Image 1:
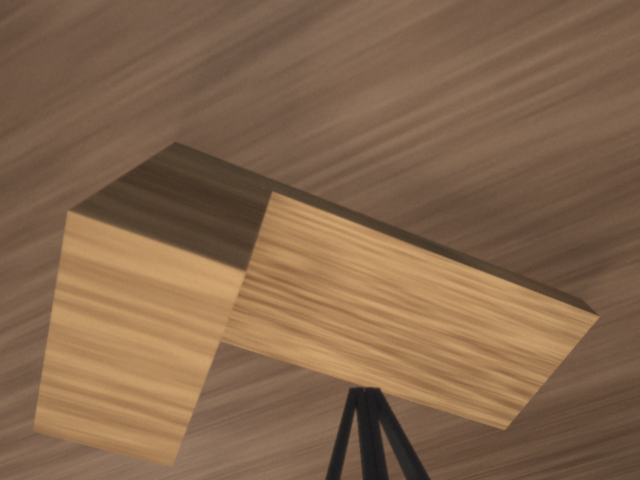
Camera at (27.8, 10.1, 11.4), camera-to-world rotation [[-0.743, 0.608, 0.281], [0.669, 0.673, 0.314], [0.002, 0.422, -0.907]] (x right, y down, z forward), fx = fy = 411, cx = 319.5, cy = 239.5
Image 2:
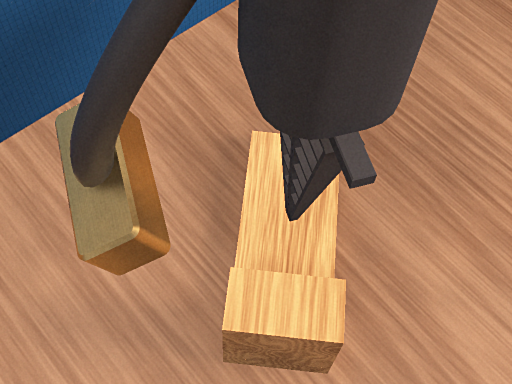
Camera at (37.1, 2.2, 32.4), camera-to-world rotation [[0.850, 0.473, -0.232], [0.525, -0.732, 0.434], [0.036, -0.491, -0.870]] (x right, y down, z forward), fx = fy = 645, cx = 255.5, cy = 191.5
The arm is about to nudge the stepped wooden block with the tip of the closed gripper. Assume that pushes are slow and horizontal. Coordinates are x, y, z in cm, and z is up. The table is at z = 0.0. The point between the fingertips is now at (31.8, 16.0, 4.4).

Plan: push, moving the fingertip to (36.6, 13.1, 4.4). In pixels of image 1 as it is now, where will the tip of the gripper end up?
(128, 427)

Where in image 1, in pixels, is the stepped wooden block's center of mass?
(281, 301)

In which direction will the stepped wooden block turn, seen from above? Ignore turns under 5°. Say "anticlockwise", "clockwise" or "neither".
clockwise

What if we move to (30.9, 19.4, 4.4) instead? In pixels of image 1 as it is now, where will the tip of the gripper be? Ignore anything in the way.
(479, 451)
